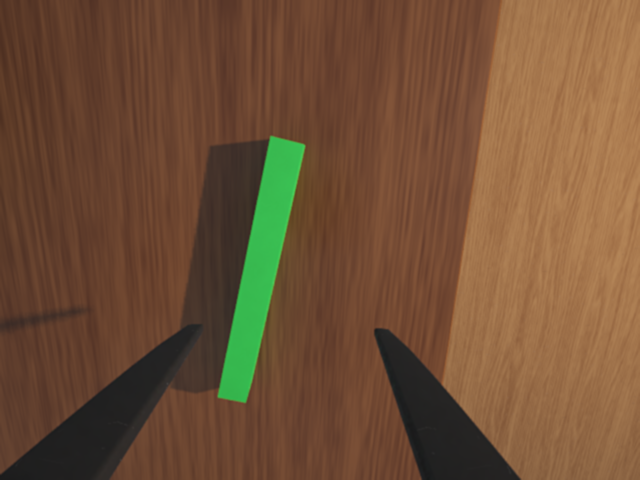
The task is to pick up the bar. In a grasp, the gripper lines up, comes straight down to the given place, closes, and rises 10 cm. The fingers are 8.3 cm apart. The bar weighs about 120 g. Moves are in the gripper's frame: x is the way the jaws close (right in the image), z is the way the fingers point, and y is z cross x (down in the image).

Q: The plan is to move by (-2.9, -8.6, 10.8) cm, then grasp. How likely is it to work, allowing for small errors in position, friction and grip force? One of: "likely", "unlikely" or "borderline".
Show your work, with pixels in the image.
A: Open fingertips: (204, 148) and (317, 152)
Their height above the table: 1.2 cm
Way in: clear.
The fingers overlap it by 1.7 cm from their tips.
Width at the pads: 2.3 cm
Once gripped, the pads press on it about 5° from head-on.
Weight: about 120 g
Center of mass: (259, 275), 9.8 cm horizontally from the middle of where it's gripped
The pads can hold that.
Answer: likely
